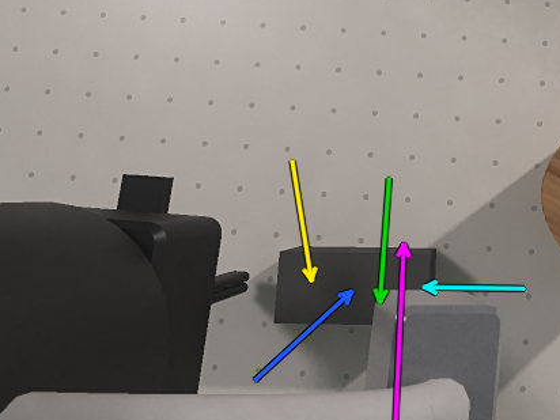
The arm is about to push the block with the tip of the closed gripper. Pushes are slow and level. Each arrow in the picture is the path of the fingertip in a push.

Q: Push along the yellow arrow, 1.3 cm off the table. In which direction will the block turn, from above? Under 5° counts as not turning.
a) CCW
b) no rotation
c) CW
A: a
